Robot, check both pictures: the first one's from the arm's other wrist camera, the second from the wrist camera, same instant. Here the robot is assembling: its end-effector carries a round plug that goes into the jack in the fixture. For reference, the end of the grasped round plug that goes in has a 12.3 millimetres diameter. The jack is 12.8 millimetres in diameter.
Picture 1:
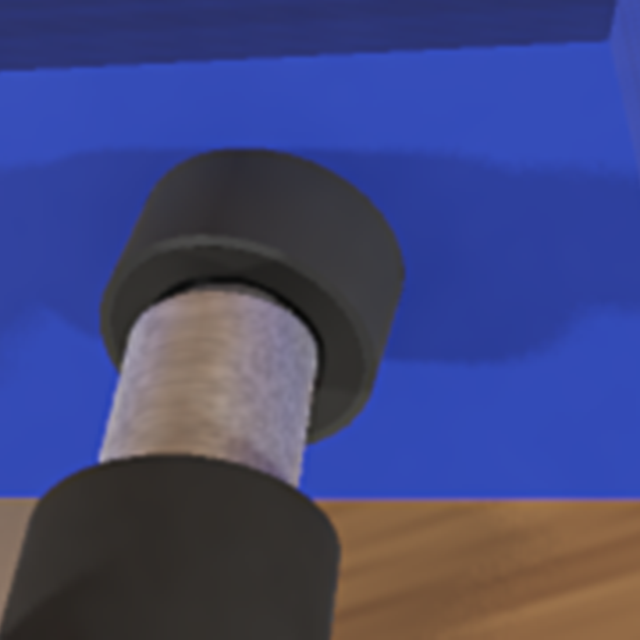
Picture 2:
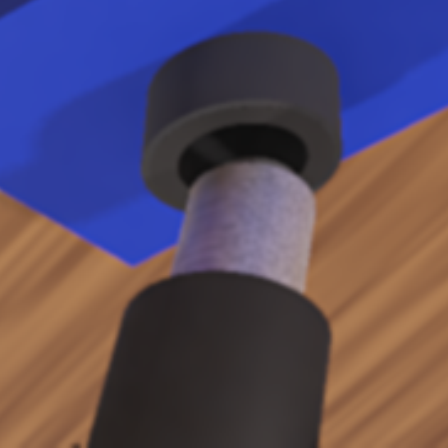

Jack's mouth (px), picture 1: (236, 345)
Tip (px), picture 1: (228, 324)
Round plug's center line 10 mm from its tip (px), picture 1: (198, 477)
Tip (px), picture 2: (256, 185)
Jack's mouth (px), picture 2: (243, 161)
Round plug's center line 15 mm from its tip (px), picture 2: (224, 344)
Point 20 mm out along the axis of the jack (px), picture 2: (239, 385)
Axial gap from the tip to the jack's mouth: 0.9 mm
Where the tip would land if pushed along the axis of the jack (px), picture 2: (256, 176)
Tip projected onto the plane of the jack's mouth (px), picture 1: (233, 312)
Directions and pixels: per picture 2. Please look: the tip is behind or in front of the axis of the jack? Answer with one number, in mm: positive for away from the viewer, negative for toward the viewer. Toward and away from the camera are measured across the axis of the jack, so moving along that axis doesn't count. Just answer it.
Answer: 2.7
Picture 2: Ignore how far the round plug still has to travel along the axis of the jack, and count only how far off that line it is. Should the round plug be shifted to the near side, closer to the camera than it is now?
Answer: Yes
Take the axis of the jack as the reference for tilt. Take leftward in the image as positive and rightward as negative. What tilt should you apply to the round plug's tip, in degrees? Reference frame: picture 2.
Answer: 10°
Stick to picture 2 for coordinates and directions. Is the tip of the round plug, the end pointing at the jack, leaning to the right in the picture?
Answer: Yes
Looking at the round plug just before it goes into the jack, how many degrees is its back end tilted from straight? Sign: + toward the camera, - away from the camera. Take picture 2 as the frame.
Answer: +3°
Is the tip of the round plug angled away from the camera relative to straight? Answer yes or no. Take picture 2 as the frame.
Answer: yes
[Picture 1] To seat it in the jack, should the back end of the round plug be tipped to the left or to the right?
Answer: left
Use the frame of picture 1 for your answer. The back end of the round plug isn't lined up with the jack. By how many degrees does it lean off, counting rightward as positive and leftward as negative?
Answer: +10°
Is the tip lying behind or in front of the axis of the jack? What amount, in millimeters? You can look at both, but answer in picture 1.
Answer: 2.8 mm in front
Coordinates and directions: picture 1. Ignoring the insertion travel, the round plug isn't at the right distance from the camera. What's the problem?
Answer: It's too close to the camera.
